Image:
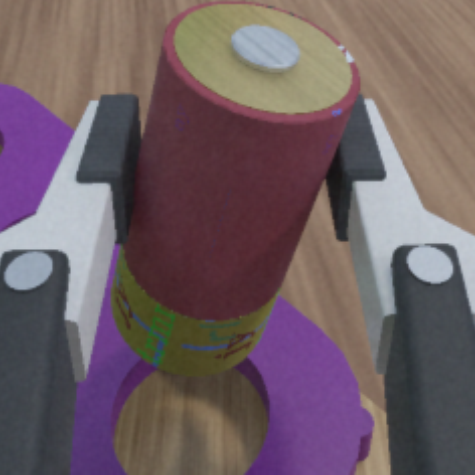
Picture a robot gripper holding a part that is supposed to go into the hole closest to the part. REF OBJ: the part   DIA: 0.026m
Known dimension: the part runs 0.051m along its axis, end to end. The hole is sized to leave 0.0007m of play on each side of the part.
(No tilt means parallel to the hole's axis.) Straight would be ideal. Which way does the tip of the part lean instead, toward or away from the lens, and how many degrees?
Away from the lens, 4.0°
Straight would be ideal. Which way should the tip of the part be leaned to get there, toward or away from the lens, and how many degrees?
Toward the lens, 4.0°
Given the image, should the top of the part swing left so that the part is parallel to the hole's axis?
yes
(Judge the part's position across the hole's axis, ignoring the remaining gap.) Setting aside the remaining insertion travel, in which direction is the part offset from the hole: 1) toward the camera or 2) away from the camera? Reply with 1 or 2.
2
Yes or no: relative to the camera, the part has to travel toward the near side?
Yes
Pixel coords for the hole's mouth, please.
[191, 409]
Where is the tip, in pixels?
[190, 297]
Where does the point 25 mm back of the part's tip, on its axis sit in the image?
[222, 190]
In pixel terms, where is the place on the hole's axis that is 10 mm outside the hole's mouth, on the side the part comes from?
[189, 372]
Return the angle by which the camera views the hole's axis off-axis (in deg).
30.9
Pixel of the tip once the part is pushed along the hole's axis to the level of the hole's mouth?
[193, 381]
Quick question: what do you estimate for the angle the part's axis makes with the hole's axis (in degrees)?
12.9
